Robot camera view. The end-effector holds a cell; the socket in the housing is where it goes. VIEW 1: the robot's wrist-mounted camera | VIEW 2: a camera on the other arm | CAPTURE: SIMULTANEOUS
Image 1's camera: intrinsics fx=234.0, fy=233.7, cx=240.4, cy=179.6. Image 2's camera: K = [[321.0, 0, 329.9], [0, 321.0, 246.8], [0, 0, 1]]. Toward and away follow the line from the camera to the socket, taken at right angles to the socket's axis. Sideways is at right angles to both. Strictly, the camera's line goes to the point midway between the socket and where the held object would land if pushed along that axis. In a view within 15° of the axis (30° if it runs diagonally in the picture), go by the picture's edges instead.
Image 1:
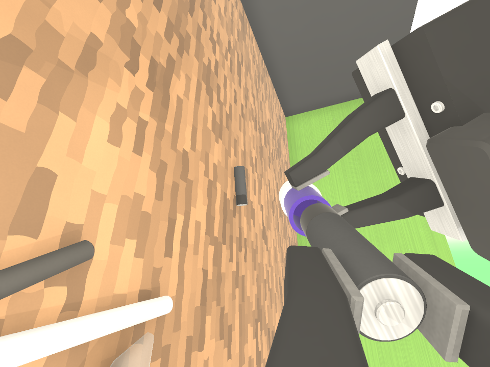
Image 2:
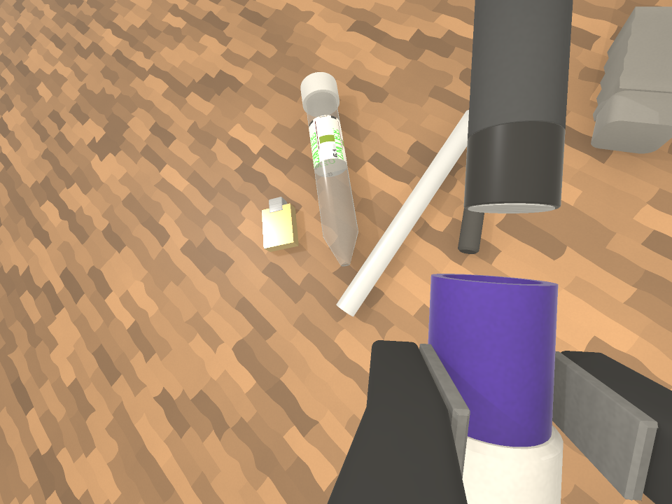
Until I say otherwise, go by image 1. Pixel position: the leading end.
[318, 220]
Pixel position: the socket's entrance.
[310, 216]
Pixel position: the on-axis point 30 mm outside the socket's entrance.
[330, 246]
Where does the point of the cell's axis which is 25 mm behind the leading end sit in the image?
[340, 249]
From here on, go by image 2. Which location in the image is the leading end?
[509, 209]
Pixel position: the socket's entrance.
[489, 278]
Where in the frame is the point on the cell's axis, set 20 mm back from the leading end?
[515, 91]
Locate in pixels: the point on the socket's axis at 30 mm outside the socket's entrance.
[497, 107]
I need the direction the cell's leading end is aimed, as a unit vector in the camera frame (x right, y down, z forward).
[-0.05, 1.00, 0.01]
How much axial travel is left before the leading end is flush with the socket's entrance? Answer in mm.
12 mm
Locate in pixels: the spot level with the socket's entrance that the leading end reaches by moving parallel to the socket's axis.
[505, 280]
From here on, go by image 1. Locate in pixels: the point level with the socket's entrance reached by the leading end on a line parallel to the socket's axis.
[311, 211]
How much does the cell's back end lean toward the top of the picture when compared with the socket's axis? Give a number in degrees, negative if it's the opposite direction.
0.7
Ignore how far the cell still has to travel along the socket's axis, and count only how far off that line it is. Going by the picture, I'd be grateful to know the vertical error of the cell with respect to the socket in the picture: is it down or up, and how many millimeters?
Up, 3 mm
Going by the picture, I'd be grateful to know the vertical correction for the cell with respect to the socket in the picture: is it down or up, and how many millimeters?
Down, 3 mm
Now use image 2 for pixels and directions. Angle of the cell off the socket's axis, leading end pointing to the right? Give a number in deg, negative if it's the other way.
-0.6
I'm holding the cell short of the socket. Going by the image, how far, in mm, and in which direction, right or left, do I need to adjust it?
2 mm, left
